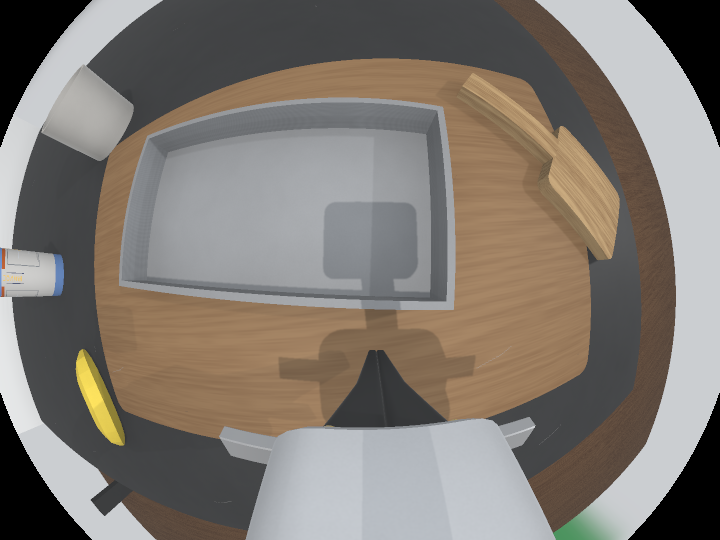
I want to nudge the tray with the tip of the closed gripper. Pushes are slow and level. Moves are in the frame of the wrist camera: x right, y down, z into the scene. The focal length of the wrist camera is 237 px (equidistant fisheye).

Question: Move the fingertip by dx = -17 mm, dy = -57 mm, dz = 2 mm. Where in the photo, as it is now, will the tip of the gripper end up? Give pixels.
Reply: (342, 248)

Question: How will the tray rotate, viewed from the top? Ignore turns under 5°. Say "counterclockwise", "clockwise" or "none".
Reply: counterclockwise

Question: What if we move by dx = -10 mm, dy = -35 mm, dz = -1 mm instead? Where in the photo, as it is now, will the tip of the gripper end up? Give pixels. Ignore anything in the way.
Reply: (357, 293)
